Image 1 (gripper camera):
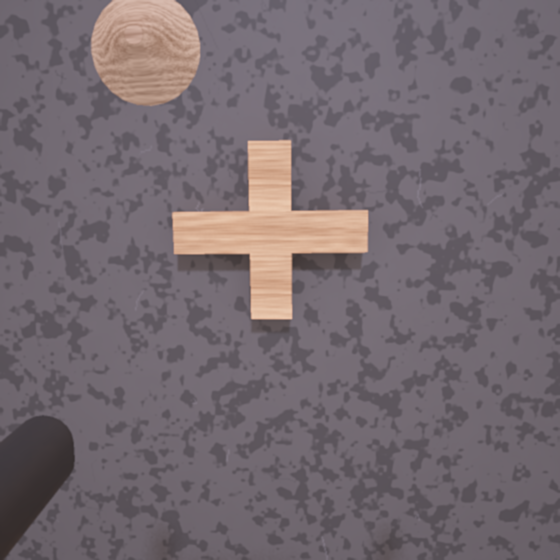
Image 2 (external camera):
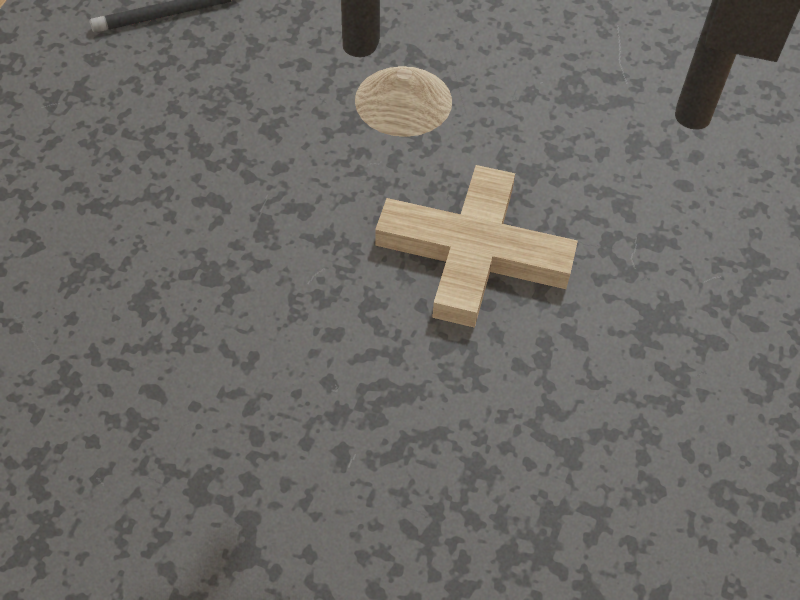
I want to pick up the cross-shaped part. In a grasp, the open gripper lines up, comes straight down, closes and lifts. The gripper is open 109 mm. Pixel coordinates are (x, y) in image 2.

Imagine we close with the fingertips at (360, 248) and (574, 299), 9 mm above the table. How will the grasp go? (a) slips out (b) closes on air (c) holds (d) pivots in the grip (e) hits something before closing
c
